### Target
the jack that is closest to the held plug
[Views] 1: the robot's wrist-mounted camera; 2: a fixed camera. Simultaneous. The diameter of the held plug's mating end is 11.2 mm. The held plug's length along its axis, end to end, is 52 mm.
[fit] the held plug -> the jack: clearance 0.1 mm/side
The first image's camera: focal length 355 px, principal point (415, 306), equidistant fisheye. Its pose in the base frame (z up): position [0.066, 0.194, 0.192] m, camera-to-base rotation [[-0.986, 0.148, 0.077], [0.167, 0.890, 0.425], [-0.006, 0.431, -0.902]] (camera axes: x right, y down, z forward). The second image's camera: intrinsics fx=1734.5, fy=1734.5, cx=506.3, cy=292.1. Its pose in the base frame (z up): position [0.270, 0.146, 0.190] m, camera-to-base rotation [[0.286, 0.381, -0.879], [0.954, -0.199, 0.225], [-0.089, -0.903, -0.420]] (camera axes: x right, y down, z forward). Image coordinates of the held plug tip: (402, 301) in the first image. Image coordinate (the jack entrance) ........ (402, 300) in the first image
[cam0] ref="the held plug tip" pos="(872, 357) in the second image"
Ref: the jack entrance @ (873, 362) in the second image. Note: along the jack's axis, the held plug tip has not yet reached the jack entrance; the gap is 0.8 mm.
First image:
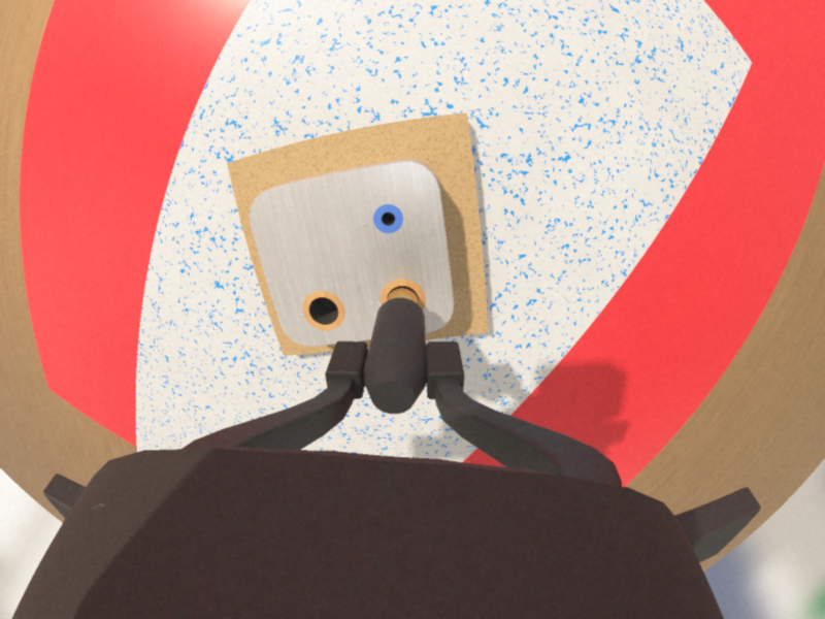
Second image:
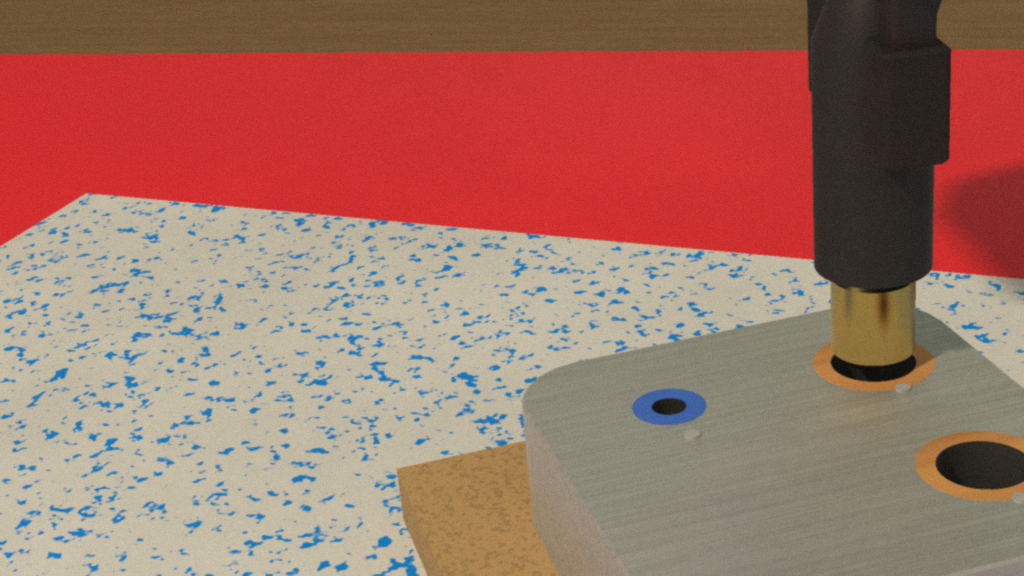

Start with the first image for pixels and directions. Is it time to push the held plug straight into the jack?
Yes. It's lined up and straight, so push it straight in.
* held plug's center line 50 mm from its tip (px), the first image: (393, 392)
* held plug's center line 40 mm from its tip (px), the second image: (873, 76)
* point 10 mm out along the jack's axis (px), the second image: (873, 296)
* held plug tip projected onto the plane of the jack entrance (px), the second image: (872, 362)
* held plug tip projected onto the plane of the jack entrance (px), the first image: (402, 300)
